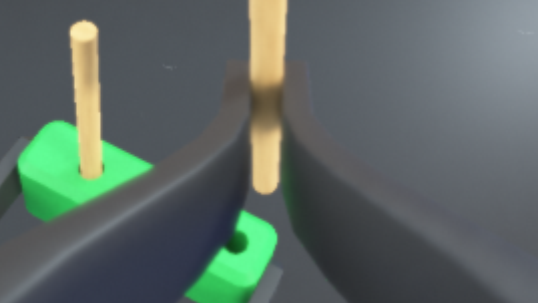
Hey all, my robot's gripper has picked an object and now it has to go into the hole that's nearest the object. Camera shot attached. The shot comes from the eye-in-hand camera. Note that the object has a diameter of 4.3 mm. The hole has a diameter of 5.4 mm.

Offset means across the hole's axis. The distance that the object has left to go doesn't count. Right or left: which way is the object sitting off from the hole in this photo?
right
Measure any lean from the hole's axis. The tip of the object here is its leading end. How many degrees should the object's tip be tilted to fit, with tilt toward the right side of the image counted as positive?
-5.8°
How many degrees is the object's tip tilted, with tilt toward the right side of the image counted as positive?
5.8°
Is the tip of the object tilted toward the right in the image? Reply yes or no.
yes
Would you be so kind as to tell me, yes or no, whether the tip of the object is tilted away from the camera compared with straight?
Yes
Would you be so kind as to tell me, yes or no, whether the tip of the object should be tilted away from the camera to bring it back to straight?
No
